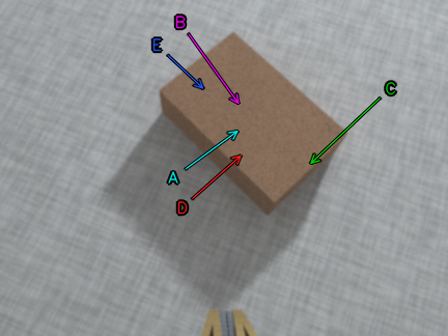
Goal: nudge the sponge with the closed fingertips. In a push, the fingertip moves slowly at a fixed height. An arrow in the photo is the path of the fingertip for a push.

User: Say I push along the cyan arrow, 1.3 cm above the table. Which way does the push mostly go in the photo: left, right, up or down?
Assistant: right

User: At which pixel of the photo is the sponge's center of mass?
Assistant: (250, 121)

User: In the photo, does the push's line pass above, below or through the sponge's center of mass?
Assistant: Through it

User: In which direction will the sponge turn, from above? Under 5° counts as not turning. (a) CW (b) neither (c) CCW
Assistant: b
